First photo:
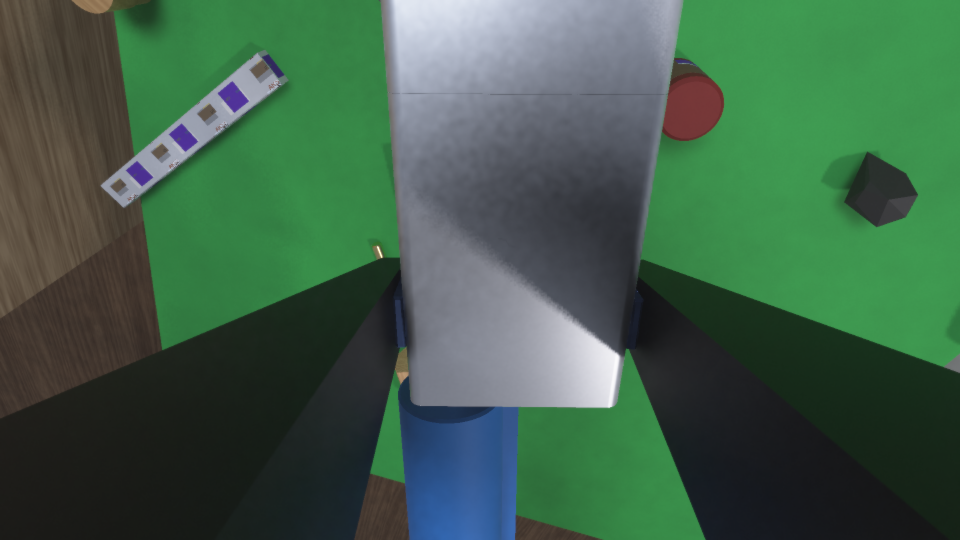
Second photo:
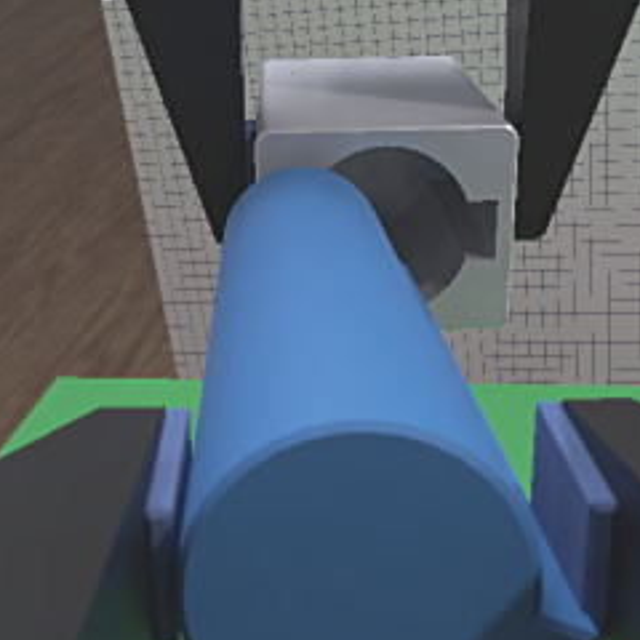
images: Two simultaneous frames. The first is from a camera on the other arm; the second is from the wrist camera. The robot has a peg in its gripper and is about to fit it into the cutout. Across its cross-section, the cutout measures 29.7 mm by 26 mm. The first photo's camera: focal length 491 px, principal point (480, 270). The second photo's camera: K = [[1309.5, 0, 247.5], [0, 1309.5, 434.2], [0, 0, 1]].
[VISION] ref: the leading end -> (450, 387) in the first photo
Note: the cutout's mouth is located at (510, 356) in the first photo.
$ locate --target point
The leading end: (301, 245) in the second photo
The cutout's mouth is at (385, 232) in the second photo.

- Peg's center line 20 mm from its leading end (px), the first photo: (453, 459)
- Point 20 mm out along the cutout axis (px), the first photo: (507, 428)
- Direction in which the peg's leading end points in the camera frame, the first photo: [-0.01, -0.93, -0.36]
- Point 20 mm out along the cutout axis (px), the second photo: (396, 271)
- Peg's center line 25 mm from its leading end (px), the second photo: (307, 282)
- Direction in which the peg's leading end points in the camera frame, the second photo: [0.01, -0.33, 0.95]
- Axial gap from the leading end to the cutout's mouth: 0.78 cm
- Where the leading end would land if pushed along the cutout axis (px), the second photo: (300, 231)
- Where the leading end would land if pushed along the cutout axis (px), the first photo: (450, 357)

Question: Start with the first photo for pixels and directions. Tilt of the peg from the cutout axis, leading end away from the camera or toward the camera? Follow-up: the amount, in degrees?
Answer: 5 degrees away

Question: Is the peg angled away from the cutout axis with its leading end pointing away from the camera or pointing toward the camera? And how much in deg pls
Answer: 5 degrees away

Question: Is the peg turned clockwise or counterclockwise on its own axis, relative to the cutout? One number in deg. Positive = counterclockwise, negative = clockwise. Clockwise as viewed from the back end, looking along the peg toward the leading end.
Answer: -23

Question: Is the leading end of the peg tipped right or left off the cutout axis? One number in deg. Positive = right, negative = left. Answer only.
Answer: -1
